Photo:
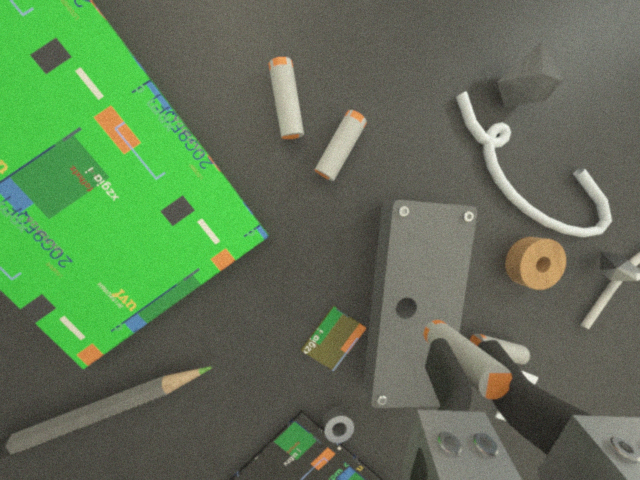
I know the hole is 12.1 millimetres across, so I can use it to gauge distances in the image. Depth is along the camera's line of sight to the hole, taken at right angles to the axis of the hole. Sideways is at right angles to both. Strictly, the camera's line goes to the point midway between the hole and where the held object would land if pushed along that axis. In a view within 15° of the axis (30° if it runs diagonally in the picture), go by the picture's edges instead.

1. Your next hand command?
It's lined up and straight, so guide it straight in.
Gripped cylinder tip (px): [435, 332]
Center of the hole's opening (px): [406, 308]
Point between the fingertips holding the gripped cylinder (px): [458, 352]
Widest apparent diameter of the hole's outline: 22 px
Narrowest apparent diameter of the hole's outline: 20 px
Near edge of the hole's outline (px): [398, 301]
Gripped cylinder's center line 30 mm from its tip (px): [486, 375]
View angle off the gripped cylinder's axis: 39.1 degrees
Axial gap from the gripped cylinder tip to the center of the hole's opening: 28.4 mm
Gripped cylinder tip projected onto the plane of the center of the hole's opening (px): [406, 307]
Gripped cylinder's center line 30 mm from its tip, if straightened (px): [487, 375]
